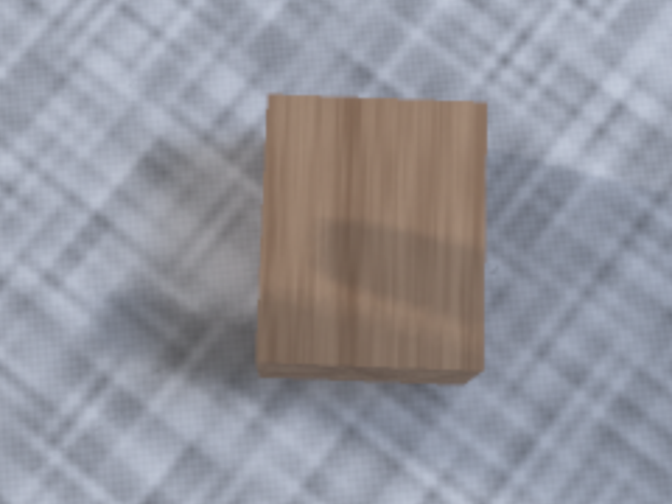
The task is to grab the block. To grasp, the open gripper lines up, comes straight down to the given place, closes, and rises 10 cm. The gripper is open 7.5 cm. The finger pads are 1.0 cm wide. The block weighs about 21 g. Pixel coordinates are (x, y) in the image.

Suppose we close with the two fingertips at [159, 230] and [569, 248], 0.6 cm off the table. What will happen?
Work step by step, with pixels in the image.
Way in: clear.
The fingers overlap it by 1.5 cm from their tips.
Width at the pads: 3.7 cm
Once gripped, the pads press on it head-on.
Weight: about 21 g
Center of mass: [368, 244], 0.2 cm horizontally from the middle of where it's gripped
The pads can hold that.
Answer: It's held firmly, and lifts cleanly.
